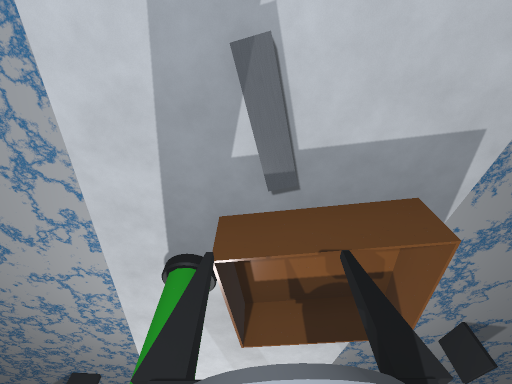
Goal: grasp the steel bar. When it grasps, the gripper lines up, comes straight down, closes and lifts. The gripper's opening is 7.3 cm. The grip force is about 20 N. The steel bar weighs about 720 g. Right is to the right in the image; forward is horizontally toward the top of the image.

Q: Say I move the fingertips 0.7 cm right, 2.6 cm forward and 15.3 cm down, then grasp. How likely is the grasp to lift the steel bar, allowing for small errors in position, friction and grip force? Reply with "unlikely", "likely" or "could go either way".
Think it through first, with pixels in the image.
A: Open fingertips: (239, 124) and (308, 122)
Their height above the table: 0.8 cm
Way in: clear.
The fingers overlap it by 0.9 cm from their tips.
Width at the pads: 3.8 cm
Once gripped, the pads press on it about 10° from head-on.
Weight: about 720 g
Center of mass: (269, 123), 0.1 cm horizontally from the middle of where it's gripped
The pads can hold that.
Answer: likely

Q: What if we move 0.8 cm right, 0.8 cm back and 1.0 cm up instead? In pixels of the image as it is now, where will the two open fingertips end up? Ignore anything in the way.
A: (226, 277) and (356, 276)

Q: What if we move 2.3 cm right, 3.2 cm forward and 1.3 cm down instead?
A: (253, 195) and (388, 193)
